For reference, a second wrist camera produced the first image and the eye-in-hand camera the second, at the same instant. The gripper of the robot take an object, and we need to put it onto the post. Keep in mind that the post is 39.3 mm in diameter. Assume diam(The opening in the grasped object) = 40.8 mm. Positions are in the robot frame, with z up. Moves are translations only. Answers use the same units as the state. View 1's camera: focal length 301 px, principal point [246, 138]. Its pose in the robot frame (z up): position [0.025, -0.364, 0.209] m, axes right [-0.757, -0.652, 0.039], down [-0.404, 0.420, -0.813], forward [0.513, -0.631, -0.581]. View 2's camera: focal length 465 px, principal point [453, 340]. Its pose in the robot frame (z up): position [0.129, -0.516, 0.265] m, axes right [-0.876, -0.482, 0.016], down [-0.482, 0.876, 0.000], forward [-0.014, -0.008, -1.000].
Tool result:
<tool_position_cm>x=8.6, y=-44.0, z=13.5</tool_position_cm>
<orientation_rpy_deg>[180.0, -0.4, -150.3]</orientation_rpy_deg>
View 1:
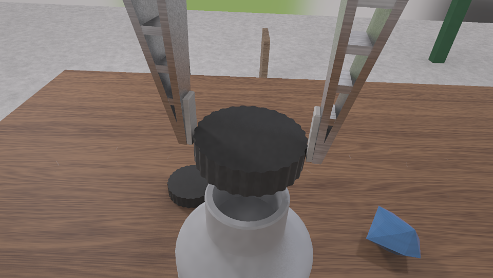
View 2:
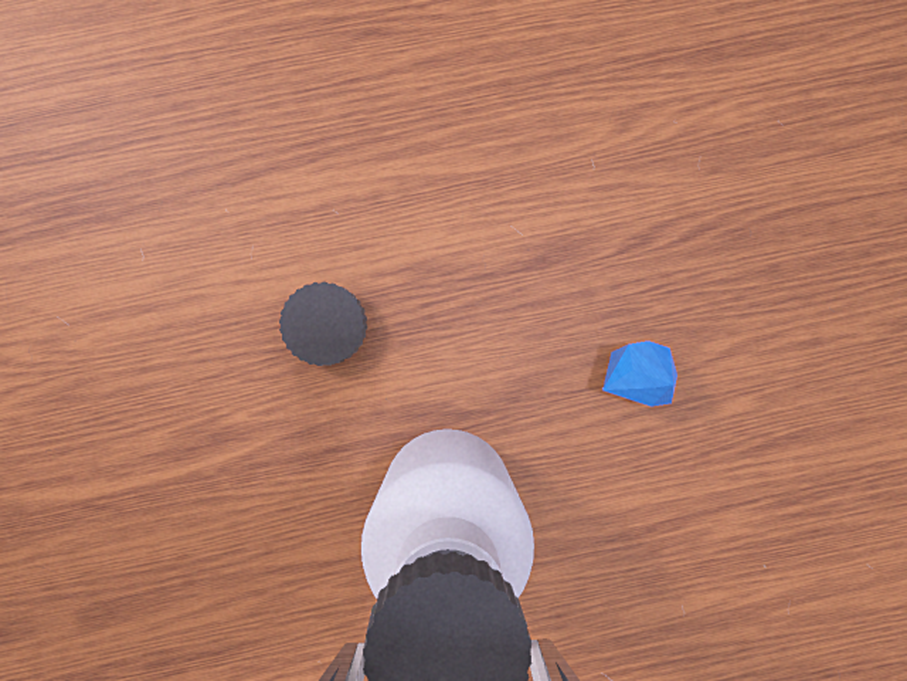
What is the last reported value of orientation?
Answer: [180.0, -0.4, -150.3]
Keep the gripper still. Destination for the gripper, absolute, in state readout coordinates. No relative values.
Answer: x=8.6, y=-44.0, z=13.5
